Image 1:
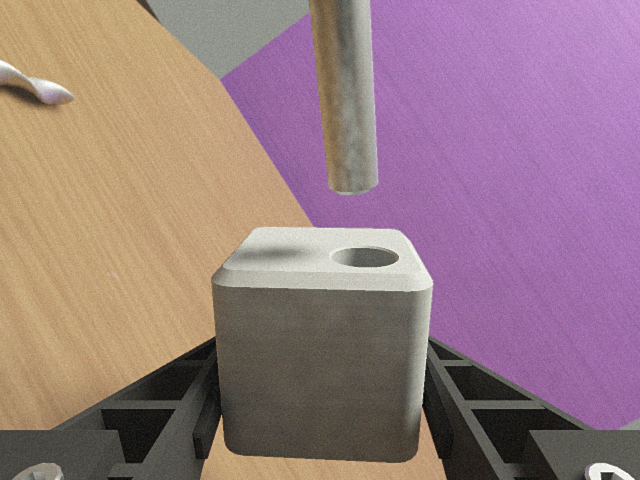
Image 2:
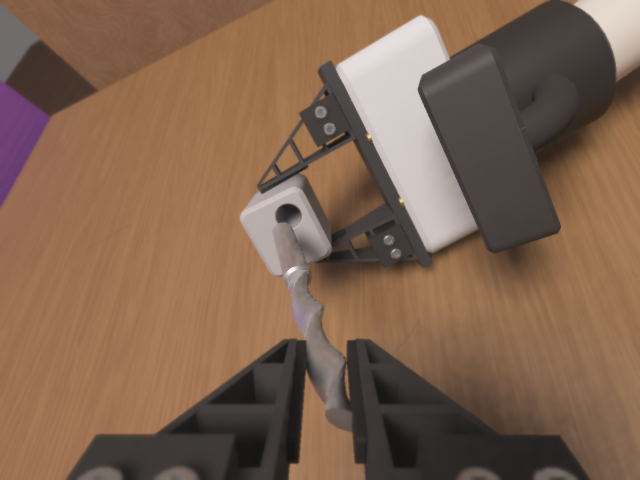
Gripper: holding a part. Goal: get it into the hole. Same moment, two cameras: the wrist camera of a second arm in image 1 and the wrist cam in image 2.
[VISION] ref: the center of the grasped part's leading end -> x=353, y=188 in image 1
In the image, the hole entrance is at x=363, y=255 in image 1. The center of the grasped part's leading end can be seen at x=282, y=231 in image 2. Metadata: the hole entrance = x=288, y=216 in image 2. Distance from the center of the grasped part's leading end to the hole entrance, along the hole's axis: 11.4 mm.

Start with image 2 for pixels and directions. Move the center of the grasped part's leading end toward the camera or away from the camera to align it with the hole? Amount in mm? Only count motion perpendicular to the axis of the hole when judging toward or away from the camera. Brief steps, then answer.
Image 2: leading end at x=282, y=231, hole at x=288, y=216
Image 1: leading end at x=353, y=188, hole at x=363, y=255
Let g be the gap along the axis, d the offset away from image 2's camera, and s the offset to the right in image 2
s ≈ -0.5 mm
In image 2 it looks 6.6 mm out along the axis: 0.3 g + 0.95 d = 6.6
In image 1 it looks 11.6 mm out along the axis: 0.95 g + 0.21 d - 0.24 s = 11.6
Solving: g = 11.3 mm, d = 3.4 mm
So: 3.4 mm toward
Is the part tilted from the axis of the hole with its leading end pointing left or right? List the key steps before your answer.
Leading end at x=282, y=231
50 mm back along its center line: x=301, y=288
If it were straight, that would be at x=264, y=288
The difference has a component of 35.1 px right
At about 3.46 px/mm, that's 35.1 / 3.46 = 10.1 mm
Its tail end leans asin(10.1 / 50) = 12° that way, so its leading end points left
So: left
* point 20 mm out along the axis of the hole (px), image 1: x=367, y=137
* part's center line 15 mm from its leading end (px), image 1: x=346, y=97
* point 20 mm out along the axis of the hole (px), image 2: x=284, y=231
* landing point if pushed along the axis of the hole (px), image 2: x=285, y=223
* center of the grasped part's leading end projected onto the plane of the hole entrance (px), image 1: x=351, y=250
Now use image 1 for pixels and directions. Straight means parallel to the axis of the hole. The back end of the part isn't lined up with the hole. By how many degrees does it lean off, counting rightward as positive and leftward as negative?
-5°
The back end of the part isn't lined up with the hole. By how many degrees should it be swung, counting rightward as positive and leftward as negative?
+5°
